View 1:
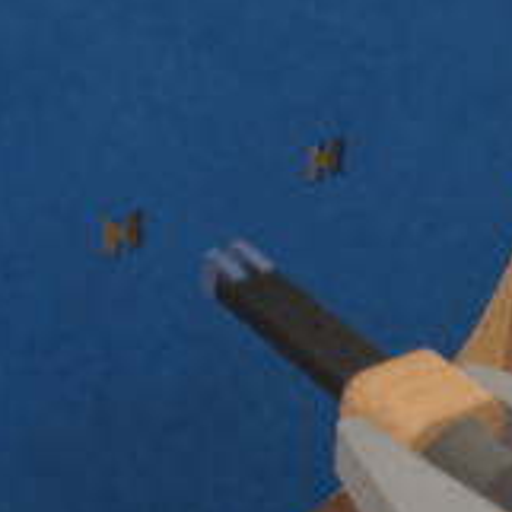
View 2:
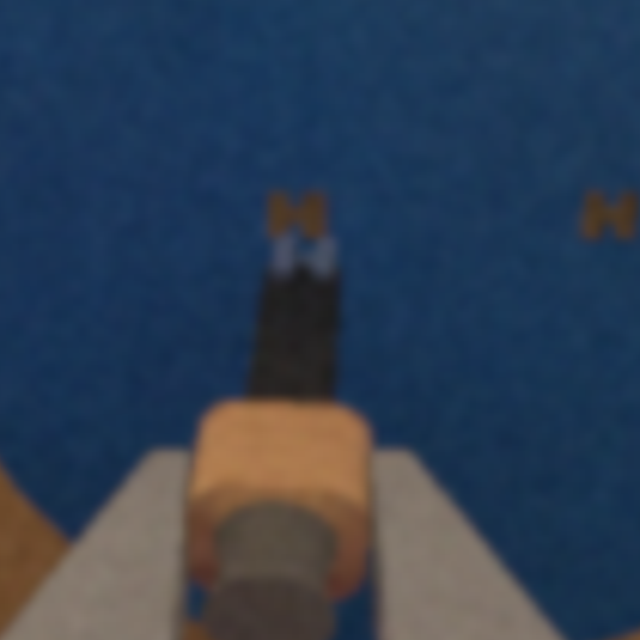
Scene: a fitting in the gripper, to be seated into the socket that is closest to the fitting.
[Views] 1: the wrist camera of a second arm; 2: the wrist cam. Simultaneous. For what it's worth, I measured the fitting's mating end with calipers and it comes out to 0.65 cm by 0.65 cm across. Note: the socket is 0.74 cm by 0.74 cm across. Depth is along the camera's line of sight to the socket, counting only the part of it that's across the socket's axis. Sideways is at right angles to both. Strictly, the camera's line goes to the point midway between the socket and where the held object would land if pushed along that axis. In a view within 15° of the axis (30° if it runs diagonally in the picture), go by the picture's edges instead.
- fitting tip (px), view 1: [220, 264]
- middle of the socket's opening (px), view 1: [123, 235]
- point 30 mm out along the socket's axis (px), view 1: [245, 324]
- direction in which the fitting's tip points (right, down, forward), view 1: [-0.51, -0.48, 0.71]
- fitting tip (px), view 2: [305, 261]
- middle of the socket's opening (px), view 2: [296, 217]
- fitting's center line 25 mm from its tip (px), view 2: [292, 383]
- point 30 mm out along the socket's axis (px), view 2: [298, 340]
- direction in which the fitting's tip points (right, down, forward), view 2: [0.06, -0.44, 0.90]
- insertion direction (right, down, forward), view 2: [0.00, -0.43, 0.90]
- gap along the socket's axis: 23.0 mm
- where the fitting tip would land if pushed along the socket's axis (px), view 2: [302, 174]
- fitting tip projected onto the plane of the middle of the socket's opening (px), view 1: [127, 199]
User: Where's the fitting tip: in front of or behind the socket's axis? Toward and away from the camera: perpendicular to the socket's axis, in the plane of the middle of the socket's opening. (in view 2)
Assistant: in front
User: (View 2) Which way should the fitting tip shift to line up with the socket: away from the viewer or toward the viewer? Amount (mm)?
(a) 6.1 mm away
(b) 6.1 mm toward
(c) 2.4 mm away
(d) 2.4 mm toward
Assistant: a
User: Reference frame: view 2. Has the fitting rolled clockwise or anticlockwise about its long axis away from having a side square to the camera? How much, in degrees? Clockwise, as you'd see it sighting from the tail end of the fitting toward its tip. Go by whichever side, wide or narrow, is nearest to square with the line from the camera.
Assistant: Can't tell exactly from this view: probably between 2° clockwise and 29° anticlockwise. I'd look again from closer, or from another side.
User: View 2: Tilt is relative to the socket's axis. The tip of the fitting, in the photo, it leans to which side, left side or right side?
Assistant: right
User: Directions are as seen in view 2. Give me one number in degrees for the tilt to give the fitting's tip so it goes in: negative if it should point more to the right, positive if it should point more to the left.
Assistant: +4°
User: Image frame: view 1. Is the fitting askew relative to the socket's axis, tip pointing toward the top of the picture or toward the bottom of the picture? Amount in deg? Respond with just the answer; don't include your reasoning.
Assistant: up, 3°
